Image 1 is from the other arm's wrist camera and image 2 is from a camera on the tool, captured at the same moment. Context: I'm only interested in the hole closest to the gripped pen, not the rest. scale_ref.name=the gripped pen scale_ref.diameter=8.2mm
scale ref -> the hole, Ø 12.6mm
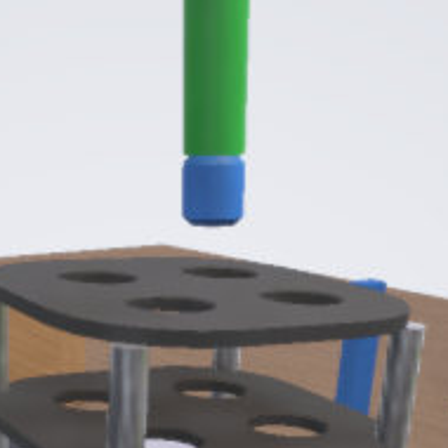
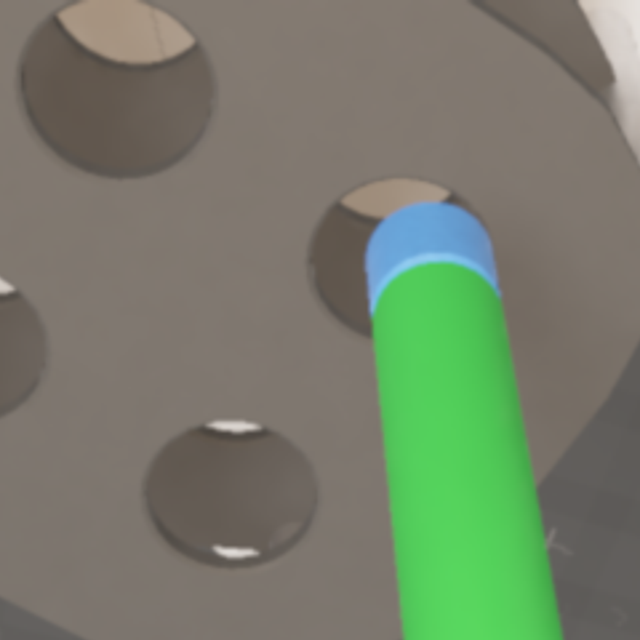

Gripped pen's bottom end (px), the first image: (212, 224)
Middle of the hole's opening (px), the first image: (169, 303)
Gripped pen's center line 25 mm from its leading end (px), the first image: (216, 12)
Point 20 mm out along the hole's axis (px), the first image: (178, 149)
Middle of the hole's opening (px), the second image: (401, 265)
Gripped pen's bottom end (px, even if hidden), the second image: (428, 252)
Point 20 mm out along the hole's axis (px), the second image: (413, 402)
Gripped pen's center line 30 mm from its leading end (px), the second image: (465, 511)
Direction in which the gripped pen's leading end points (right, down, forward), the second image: [-0.12, -0.63, 0.77]
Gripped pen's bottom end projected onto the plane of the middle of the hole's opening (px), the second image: (420, 181)
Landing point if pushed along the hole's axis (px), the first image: (206, 310)
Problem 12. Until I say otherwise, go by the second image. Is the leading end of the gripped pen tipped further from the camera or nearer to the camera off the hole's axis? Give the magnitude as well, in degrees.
Nearer, 3°
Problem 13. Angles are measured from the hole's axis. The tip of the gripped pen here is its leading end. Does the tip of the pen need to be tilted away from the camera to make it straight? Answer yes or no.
yes
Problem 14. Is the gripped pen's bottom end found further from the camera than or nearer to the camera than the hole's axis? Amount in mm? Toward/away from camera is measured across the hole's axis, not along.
Nearer, 6.1 mm
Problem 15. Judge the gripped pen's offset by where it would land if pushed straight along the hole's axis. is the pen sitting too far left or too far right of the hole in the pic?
too far right
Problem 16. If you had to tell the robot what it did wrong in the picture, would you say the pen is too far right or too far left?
I'd say it's too far right.
